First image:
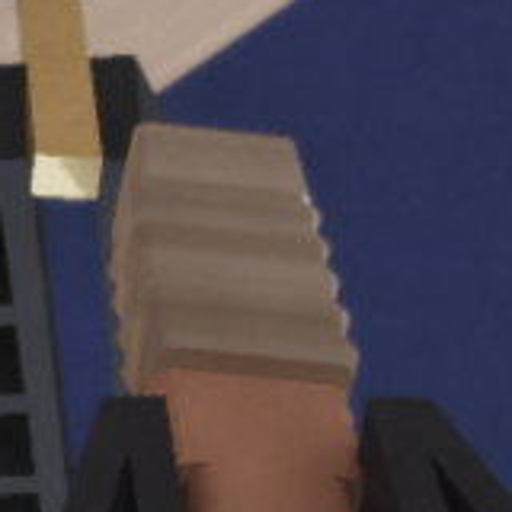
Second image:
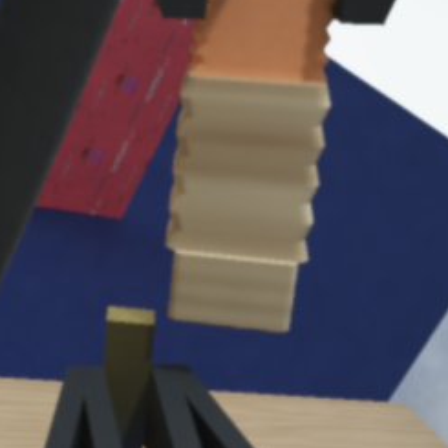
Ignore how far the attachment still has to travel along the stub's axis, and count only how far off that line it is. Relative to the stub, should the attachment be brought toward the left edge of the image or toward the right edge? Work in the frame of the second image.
It should be brought toward the left edge.

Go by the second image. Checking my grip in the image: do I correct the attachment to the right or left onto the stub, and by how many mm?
Left, 11 mm

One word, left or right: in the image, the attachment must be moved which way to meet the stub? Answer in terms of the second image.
left

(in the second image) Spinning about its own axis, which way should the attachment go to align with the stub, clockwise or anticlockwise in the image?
It should go anticlockwise.

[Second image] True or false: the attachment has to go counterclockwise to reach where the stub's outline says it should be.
True.

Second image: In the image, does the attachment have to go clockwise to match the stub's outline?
No.
